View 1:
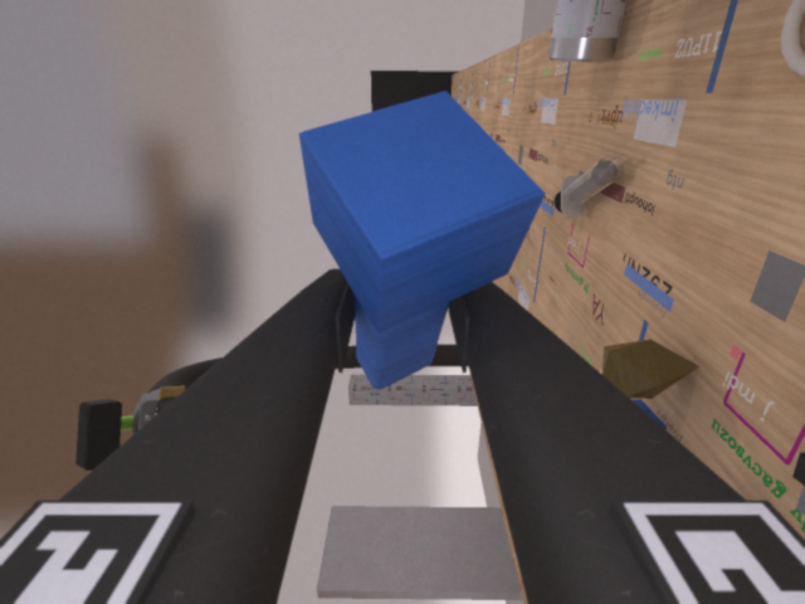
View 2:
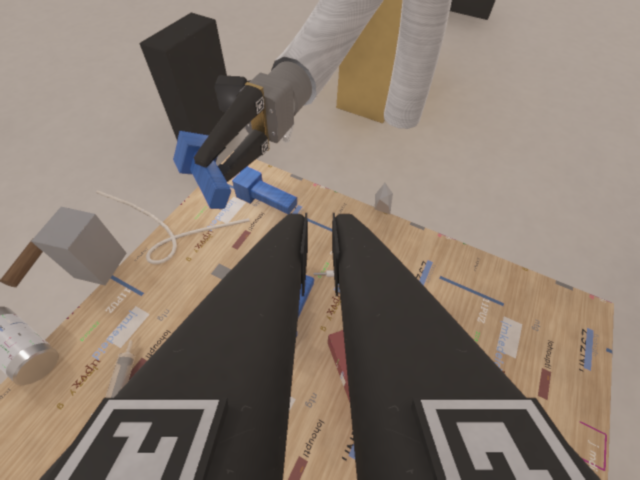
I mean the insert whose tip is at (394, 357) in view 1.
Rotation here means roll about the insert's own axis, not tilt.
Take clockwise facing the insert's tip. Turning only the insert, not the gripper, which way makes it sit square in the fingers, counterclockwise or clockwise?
counterclockwise

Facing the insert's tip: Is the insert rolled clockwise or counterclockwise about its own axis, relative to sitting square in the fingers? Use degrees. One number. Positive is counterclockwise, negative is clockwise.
-29

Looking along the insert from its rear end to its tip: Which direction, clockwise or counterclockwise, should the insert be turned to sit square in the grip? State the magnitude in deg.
29 degrees clockwise

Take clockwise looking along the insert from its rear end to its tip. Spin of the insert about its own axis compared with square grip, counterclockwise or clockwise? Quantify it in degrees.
29 degrees counterclockwise
